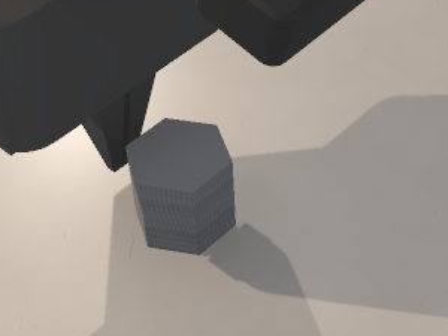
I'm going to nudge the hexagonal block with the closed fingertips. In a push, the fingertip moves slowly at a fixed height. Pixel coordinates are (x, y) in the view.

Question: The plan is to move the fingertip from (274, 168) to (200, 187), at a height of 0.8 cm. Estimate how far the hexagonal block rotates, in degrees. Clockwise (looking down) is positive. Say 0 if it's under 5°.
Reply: -30

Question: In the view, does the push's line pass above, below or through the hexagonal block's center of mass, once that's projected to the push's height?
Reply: Above it

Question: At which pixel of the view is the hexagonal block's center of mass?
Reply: (182, 186)

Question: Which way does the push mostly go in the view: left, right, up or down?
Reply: left
